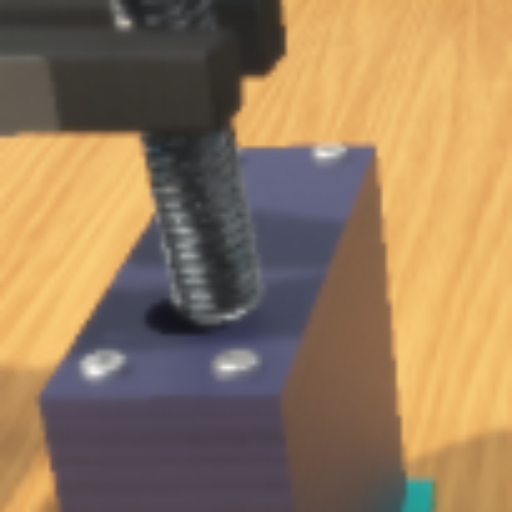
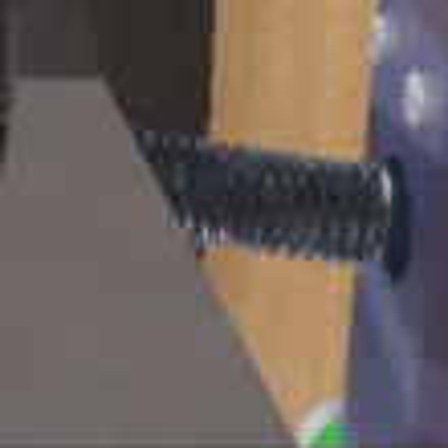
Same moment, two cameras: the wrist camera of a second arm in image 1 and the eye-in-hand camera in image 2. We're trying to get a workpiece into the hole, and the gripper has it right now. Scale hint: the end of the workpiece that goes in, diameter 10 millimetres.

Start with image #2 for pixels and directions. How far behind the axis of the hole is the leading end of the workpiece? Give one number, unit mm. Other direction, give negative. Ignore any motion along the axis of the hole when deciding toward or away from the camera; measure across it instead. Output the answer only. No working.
2.9
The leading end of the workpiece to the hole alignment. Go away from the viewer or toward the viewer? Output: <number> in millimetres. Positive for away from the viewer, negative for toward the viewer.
-2.9
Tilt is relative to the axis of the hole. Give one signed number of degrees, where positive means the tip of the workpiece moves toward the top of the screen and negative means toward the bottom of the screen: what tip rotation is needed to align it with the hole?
8
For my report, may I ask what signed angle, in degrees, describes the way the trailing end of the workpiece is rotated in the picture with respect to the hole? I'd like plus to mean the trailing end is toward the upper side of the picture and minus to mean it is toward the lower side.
+8°
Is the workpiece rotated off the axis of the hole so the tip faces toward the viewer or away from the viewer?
away
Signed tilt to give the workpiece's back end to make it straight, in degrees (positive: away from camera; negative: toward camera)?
+5°
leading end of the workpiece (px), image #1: x=220, y=300
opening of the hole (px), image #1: x=196, y=313
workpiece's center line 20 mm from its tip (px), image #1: x=188, y=138
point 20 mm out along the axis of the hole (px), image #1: x=170, y=138
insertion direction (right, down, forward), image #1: [0.04, 0.87, 0.48]
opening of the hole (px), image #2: x=394, y=218
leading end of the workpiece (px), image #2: x=377, y=217
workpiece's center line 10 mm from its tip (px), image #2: x=269, y=201
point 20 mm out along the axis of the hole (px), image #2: x=168, y=218
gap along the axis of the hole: 0.9 mm
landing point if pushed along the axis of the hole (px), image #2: x=387, y=217
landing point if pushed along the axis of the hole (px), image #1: x=221, y=307
